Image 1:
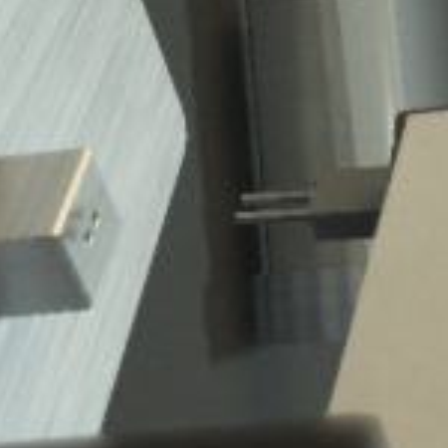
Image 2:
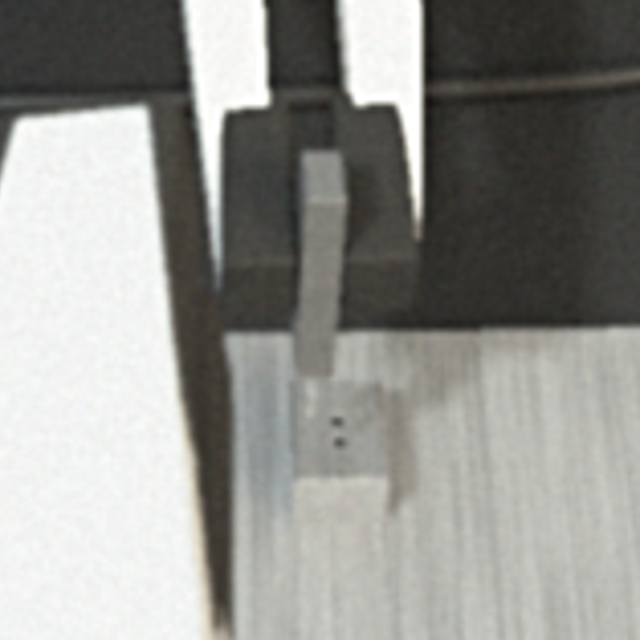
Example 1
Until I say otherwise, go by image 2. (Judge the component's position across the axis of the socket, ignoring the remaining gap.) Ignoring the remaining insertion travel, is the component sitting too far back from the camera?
No.
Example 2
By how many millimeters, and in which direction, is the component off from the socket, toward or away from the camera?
4.6 mm toward the camera
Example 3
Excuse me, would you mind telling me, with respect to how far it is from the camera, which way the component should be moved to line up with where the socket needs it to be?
Farther from the camera
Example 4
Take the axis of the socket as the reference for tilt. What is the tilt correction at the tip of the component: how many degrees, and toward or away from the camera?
6° away from the camera
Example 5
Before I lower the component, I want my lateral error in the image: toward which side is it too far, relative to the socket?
The left.
